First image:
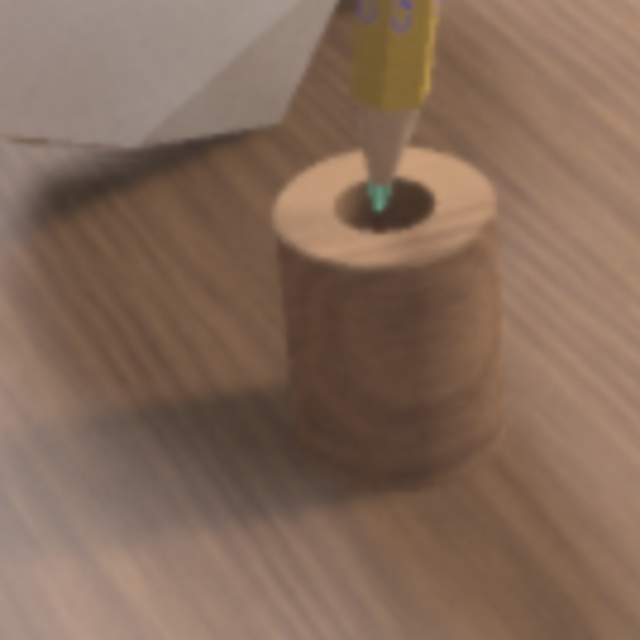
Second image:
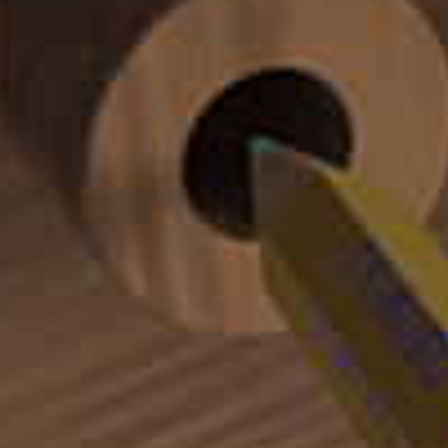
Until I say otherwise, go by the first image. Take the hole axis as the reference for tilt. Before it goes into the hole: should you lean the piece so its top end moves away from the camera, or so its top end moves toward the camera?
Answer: toward

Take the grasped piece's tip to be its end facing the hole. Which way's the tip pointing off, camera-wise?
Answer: Toward the camera.

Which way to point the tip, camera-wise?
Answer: Away from the camera.

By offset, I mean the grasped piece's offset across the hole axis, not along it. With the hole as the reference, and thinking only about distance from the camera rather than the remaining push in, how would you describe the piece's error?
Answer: Closer to the camera than the target

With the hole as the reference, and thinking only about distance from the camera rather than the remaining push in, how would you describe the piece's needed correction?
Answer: Further from the camera

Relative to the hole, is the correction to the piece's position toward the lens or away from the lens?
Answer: Away from the lens

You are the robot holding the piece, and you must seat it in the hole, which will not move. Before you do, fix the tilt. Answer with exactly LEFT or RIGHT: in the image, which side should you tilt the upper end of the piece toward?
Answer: LEFT

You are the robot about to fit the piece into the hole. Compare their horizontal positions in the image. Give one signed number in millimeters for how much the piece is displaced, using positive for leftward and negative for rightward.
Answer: +0.7 mm

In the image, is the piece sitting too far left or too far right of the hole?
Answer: Left

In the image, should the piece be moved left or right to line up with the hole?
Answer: Right
